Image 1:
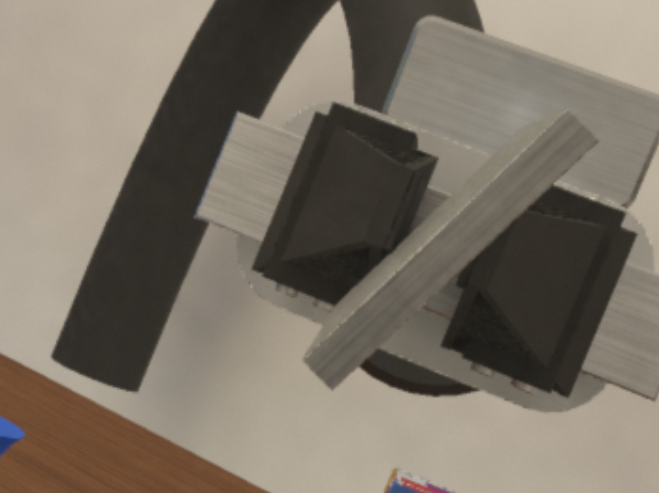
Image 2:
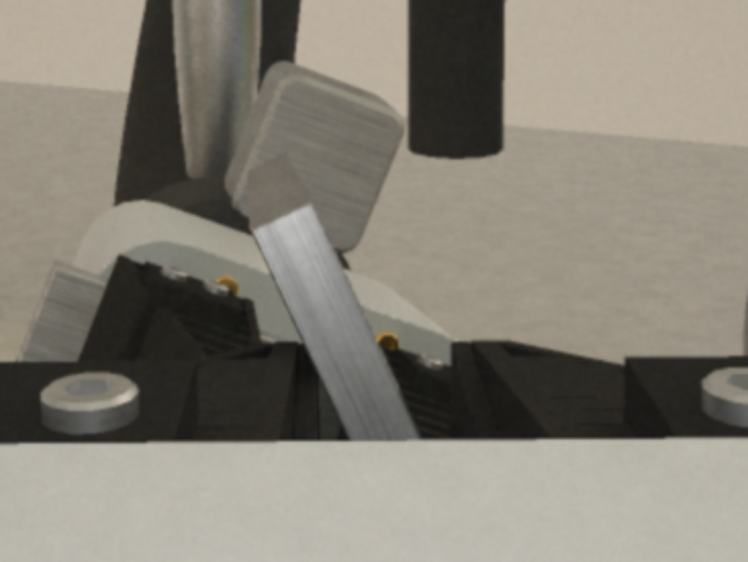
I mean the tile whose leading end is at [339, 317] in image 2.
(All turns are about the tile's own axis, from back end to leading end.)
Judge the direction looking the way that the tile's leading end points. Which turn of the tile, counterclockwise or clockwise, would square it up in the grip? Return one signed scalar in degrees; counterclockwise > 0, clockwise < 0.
-24.4
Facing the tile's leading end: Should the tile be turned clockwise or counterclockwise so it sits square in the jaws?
counterclockwise
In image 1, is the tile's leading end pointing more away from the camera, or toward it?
toward
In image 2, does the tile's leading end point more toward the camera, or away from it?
away
